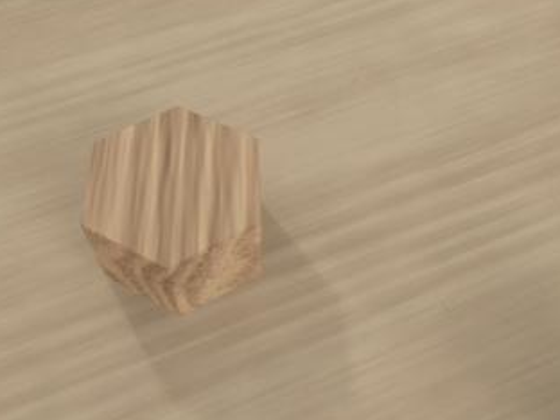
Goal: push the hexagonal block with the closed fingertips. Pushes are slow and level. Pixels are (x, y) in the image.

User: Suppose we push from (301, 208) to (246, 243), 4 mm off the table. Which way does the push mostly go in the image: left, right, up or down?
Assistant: left

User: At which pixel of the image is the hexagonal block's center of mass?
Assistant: (179, 210)

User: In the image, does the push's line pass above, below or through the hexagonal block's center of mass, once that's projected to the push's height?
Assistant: Below it

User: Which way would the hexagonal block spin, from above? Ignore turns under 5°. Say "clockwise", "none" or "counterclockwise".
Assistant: clockwise
